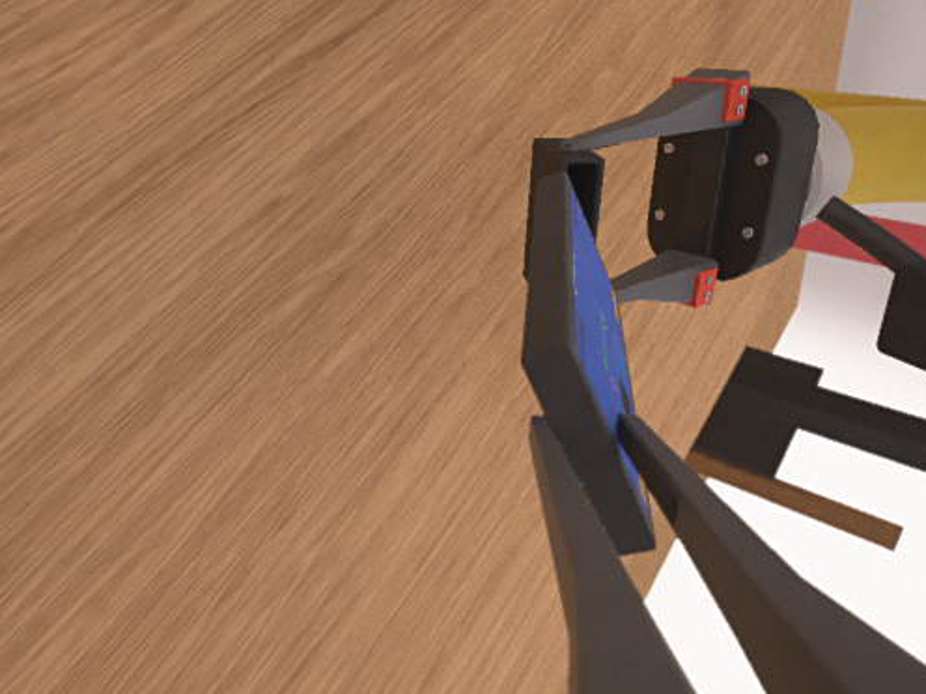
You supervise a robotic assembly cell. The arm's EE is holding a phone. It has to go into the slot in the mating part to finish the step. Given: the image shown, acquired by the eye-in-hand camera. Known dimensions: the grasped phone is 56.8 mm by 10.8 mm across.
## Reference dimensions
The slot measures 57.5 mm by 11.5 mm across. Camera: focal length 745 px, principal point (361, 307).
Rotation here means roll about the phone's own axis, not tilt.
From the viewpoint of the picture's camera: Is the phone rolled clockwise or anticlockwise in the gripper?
anticlockwise
